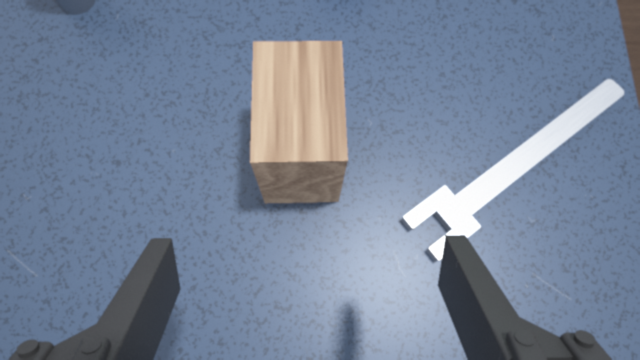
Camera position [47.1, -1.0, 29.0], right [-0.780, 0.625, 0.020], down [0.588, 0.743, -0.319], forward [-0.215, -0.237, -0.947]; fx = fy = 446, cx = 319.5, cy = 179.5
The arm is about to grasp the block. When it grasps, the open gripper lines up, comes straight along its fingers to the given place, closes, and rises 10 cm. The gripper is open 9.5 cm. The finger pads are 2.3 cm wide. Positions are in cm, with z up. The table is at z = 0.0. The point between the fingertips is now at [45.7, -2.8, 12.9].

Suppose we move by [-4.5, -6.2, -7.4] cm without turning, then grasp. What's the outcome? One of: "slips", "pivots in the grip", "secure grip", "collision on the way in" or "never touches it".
secure grip

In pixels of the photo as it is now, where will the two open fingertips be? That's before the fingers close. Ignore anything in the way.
[221, 146] and [387, 145]
